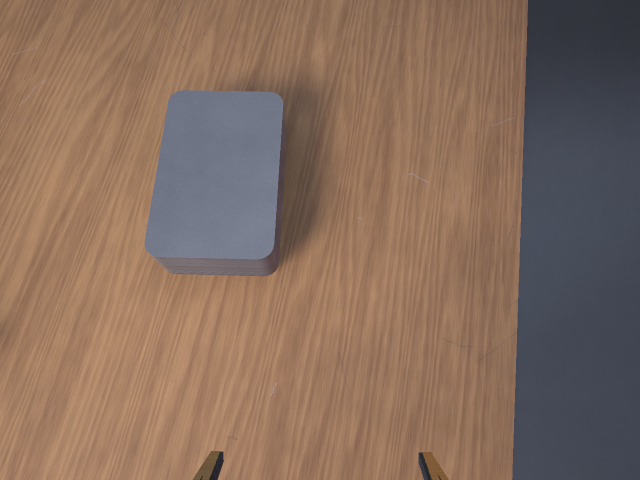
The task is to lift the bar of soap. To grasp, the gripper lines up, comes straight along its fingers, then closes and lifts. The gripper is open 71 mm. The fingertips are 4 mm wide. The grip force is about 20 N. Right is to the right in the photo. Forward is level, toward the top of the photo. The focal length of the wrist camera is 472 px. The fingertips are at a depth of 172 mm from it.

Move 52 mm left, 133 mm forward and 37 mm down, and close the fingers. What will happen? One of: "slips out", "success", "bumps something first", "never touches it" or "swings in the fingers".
success

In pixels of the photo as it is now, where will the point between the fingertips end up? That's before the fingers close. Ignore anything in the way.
(223, 179)

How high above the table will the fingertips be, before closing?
8 mm

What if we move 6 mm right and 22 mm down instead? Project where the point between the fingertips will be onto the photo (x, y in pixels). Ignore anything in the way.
(335, 452)

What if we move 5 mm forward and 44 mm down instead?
(321, 437)

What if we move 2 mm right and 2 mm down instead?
(325, 456)

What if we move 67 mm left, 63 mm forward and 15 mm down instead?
(170, 297)

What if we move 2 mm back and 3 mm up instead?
(320, 461)
